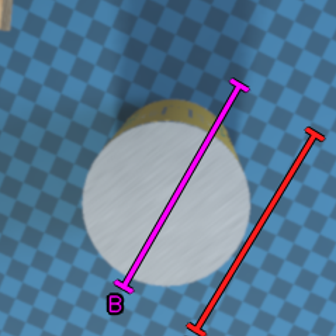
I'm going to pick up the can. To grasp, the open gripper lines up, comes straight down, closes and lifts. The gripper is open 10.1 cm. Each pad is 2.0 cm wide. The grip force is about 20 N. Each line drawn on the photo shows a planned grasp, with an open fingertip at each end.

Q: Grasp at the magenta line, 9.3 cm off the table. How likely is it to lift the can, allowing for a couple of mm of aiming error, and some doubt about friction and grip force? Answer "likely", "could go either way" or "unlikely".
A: likely
